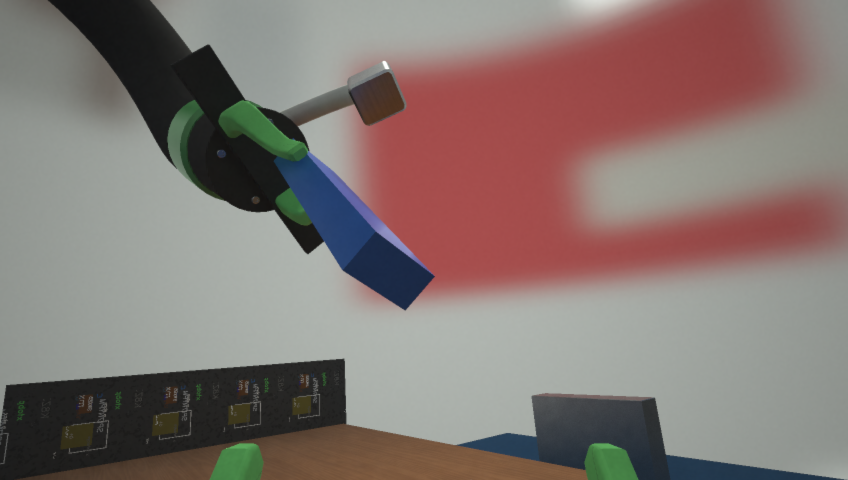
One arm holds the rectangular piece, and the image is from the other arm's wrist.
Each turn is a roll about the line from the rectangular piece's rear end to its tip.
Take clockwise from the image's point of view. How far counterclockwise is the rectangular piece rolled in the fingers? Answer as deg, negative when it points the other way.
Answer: 20
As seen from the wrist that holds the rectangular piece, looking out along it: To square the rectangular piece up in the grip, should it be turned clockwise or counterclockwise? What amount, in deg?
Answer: counterclockwise, 20°
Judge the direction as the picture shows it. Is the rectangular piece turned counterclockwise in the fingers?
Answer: yes
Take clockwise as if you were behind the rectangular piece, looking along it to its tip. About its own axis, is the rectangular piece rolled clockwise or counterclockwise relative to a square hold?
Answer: clockwise
